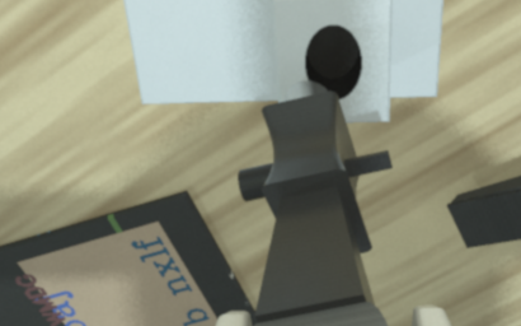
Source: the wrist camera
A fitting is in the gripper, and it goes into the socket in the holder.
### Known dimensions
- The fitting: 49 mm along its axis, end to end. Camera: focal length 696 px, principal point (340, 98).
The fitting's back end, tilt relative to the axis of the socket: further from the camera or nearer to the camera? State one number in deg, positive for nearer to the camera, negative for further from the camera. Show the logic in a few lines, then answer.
If it were straight, the fitting would be seen about 31° from end-on
It's seen about 44° from end-on
Its back end leans 44 - 31 = 13° further from the camera, so its leading end points nearer to the camera
Answer: -13

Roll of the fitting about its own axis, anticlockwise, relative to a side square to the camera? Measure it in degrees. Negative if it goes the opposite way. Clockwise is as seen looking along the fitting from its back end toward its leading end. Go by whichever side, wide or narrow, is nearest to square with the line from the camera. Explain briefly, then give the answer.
Across its leading end, its midline runs from (287, 113) to (334, 102)
Square to the camera, that would run from (286, 110) to (335, 106)
So it's rolled about 11° anticlockwise
Answer: +11

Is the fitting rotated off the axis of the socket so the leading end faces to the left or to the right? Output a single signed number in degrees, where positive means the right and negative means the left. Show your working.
Leading end at (310, 108)
30 mm back along its center line: (327, 307)
If it were straight, that would be at (309, 265)
The difference has a component of 17.1 px to the right
At about 9.87 px/mm, that's 17.1 / 9.87 = 1.7 mm
Its back end leans asin(1.7 / 30) = 3° that way, so its leading end points to the left
Answer: -3

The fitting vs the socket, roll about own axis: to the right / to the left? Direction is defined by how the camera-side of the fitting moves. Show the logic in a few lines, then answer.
Across its leading end, its midline runs from (287, 113) to (334, 102)
Matched to the socket, that would run from (286, 109) to (335, 106)
So it's rolled about 13° to the left
Answer: Left

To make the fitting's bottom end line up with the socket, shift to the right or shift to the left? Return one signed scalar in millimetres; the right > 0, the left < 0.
+3.1

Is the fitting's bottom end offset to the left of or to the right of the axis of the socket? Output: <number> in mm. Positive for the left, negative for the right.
+3.1

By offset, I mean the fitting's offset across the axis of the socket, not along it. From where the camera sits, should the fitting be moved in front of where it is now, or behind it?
in front
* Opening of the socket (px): (333, 63)
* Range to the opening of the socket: 9.3 cm
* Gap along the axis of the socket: 1.7 mm
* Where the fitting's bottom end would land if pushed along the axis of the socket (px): (311, 101)
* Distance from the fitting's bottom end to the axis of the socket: 6.6 mm
